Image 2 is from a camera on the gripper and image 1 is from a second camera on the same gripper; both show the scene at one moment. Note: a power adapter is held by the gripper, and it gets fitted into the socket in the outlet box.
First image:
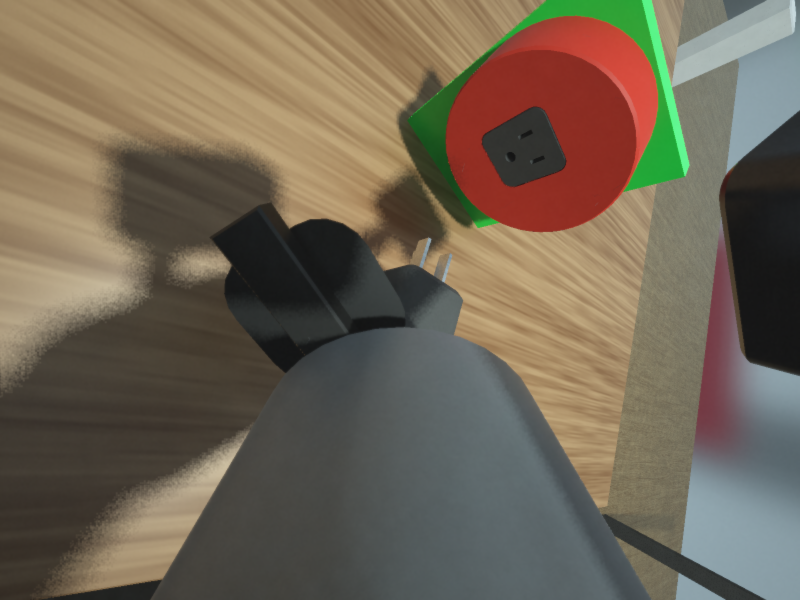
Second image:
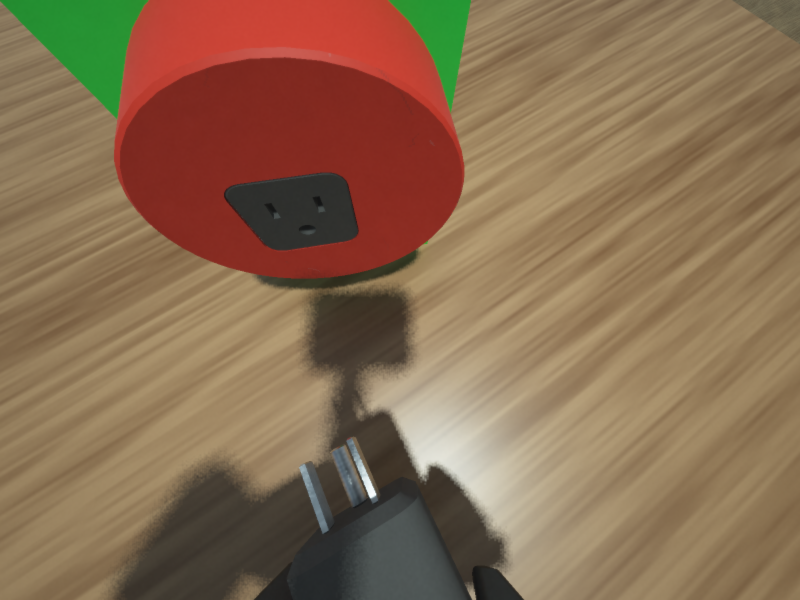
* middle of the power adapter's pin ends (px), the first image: [427, 249]
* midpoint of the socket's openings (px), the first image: [521, 152]
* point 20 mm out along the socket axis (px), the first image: [502, 178]
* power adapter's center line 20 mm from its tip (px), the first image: [414, 291]
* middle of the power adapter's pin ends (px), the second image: [332, 448]
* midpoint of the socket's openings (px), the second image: [301, 218]
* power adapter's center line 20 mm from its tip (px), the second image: [363, 525]
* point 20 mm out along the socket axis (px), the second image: [307, 281]
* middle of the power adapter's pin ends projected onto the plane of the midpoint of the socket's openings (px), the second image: [312, 244]
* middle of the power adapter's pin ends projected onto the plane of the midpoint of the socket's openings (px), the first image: [494, 162]

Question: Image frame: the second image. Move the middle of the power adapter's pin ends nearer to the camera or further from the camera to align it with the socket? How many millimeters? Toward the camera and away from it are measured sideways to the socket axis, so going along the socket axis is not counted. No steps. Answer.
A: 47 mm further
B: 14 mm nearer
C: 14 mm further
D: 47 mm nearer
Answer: B

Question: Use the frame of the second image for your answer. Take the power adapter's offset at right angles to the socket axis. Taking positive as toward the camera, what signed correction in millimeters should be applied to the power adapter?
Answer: +14 mm

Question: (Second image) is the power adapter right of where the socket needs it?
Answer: yes

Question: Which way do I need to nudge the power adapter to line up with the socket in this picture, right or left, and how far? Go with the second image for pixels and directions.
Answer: Left, 2 mm

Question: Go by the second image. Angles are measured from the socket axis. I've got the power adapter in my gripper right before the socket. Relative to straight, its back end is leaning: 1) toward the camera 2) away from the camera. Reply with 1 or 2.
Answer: 1

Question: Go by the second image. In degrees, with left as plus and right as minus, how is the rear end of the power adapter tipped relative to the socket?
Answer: -16.2°

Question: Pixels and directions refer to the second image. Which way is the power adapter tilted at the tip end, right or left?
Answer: Left

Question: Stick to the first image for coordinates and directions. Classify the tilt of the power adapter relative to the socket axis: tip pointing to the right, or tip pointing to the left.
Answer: left

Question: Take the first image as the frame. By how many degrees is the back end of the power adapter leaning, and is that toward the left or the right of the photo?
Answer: 17.9°, toward the right.

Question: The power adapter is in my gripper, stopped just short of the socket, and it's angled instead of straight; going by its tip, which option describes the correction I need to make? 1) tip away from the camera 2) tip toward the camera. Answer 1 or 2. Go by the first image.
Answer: 1

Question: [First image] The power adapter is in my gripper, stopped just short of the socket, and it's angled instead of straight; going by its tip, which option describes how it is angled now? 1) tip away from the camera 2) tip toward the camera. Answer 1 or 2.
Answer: 2
